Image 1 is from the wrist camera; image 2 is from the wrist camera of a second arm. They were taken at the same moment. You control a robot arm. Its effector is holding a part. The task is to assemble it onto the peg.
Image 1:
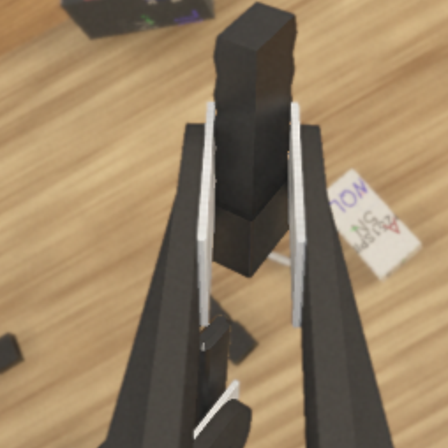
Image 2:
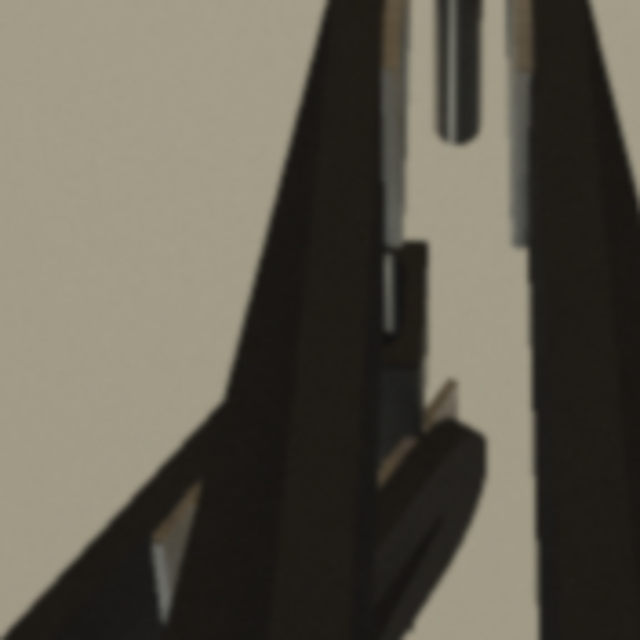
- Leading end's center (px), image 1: [250, 242]
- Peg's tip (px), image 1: [212, 328]
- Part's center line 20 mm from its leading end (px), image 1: [253, 148]
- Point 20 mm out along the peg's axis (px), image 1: [217, 244]
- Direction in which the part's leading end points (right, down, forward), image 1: [-0.01, 0.85, 0.53]
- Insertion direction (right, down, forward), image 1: [-0.05, 0.88, 0.47]
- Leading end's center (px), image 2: [379, 298]
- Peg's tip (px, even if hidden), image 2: [457, 106]
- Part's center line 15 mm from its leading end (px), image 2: [381, 405]
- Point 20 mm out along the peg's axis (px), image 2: [456, 255]
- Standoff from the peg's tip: 25.0 mm
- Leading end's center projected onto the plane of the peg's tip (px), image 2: [372, 115]
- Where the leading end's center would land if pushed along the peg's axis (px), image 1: [241, 350]
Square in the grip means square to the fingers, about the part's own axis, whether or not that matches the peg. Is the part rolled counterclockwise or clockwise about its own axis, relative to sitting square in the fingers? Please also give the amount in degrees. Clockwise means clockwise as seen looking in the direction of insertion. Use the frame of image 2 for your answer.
30° clockwise
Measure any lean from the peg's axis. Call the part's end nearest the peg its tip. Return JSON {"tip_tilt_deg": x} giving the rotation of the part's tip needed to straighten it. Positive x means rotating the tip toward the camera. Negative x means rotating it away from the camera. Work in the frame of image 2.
{"tip_tilt_deg": 5}
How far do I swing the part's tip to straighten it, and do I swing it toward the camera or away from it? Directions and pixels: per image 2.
5°, toward the camera
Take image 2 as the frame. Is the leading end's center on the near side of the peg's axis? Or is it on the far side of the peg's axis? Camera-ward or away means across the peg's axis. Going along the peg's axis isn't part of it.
Near side
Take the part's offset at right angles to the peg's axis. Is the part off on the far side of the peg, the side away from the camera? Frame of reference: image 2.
No
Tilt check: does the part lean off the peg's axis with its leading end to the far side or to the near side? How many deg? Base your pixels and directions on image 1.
4° to the far side
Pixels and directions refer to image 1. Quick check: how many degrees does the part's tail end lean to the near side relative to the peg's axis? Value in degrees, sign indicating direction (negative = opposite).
4
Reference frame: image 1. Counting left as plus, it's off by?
-5.3 mm
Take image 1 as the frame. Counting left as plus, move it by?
5.3 mm
